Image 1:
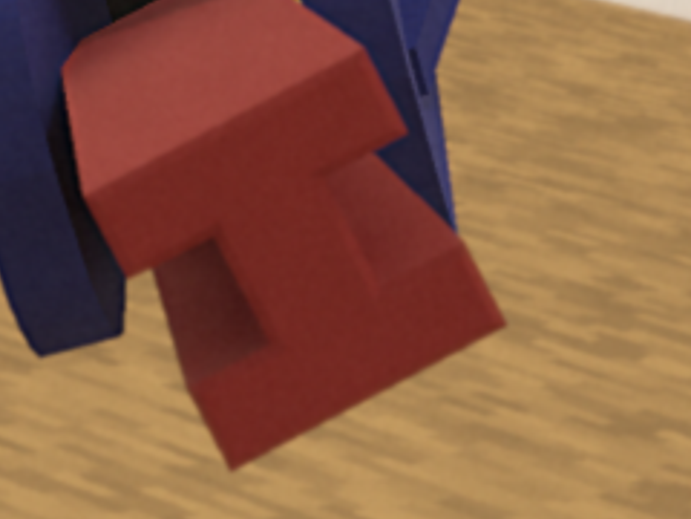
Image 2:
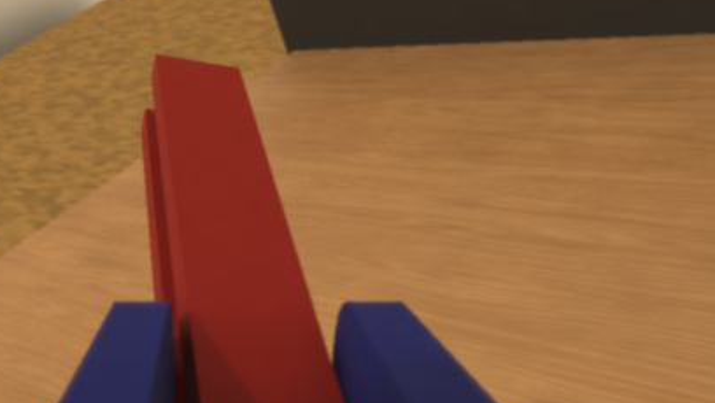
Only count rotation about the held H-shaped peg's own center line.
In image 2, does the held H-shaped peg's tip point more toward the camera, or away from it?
Away

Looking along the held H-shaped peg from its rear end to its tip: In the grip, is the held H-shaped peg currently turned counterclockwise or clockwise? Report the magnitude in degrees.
Clockwise, 13 degrees

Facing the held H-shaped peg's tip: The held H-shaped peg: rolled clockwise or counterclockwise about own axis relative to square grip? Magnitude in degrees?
Counterclockwise, 13 degrees

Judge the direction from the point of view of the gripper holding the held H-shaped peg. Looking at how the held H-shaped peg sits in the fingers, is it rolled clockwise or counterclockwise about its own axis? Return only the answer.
Clockwise
